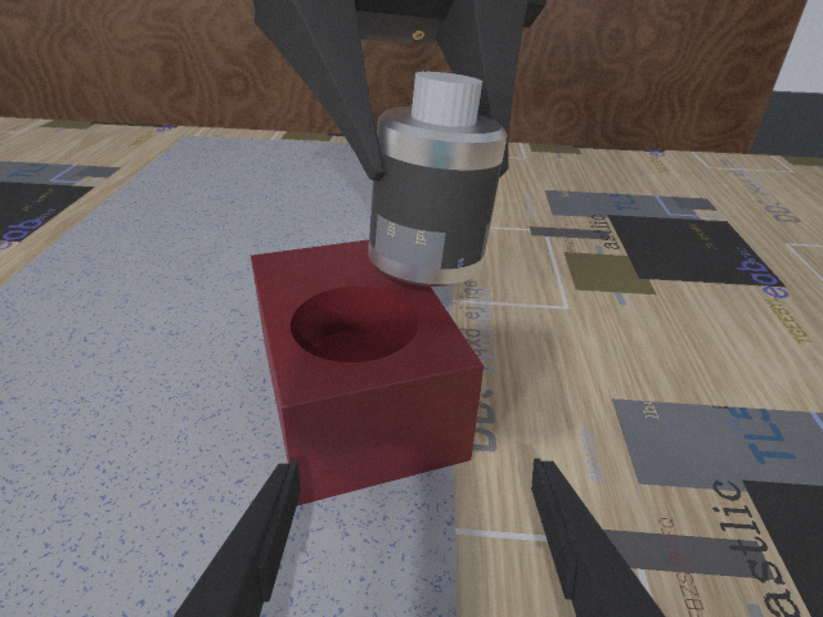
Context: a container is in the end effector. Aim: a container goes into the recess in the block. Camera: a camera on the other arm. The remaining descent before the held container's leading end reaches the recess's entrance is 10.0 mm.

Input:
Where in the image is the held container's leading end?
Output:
(424, 262)

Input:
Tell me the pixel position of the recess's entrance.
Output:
(355, 320)

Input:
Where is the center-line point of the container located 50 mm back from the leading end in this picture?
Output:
(443, 116)

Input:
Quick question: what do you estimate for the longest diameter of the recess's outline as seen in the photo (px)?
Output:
128 px

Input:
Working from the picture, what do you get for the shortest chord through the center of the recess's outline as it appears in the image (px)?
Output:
75 px

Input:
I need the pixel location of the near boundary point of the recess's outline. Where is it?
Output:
(351, 362)

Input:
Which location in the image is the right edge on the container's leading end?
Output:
(475, 266)

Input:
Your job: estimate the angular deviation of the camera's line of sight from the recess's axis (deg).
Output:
54°

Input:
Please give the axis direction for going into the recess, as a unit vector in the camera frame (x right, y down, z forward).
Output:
[-0.03, 0.82, 0.57]

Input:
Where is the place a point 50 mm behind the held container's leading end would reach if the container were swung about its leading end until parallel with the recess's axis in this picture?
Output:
(431, 118)

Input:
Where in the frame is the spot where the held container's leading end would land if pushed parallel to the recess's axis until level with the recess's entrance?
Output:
(423, 285)

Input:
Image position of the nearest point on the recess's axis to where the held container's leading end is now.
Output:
(354, 295)

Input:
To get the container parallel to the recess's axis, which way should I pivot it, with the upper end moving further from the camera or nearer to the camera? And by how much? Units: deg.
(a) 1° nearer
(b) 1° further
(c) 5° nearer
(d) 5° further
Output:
c

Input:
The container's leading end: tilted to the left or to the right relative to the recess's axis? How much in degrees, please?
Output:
Left, 5°

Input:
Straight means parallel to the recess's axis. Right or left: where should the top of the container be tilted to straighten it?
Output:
left

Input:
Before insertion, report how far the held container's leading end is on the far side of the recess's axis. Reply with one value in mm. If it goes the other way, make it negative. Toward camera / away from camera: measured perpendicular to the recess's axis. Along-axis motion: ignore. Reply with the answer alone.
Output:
21.7
